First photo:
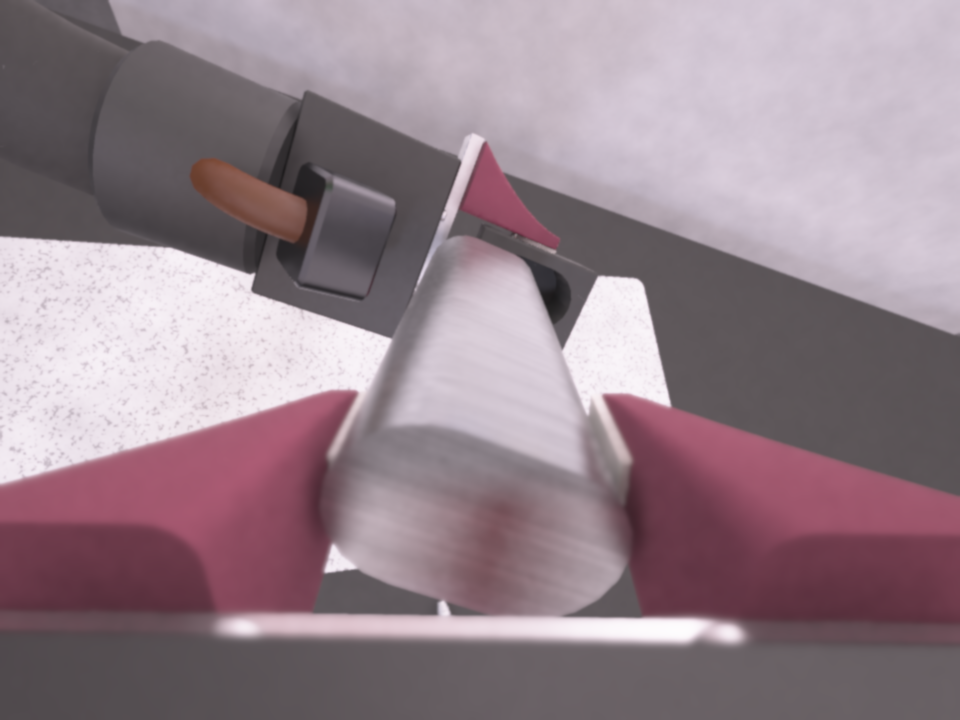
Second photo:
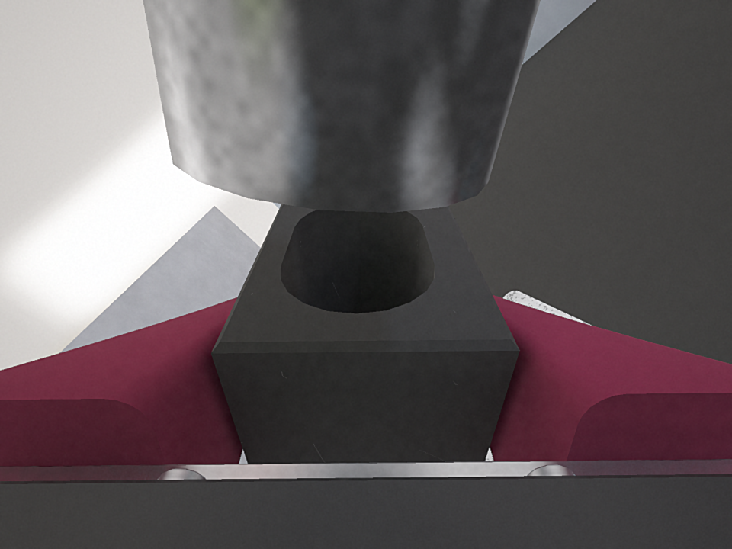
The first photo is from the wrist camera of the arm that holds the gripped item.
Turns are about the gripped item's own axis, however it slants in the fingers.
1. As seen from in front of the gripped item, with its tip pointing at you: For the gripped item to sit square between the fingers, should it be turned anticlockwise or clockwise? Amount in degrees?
Clockwise, 23 degrees

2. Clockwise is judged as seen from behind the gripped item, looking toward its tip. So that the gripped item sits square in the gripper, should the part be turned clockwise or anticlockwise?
Anticlockwise

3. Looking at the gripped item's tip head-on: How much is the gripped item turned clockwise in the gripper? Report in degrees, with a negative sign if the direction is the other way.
-23
